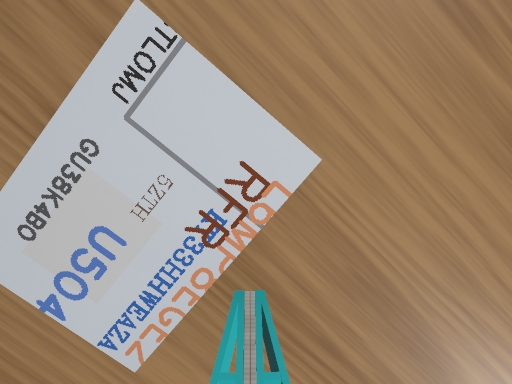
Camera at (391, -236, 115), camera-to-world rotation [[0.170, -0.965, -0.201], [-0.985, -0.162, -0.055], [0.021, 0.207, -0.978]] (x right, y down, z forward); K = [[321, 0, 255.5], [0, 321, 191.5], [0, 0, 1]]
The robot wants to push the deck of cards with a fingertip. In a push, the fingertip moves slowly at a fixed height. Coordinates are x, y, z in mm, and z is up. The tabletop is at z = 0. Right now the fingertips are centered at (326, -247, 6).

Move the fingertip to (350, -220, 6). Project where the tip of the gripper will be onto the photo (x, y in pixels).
(186, 230)

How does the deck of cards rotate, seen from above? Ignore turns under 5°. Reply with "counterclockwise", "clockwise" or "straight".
straight

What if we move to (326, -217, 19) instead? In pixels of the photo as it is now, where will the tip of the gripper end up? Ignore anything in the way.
(160, 311)

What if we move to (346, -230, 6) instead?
(213, 244)

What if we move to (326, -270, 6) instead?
(309, 311)

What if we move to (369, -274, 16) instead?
(354, 212)
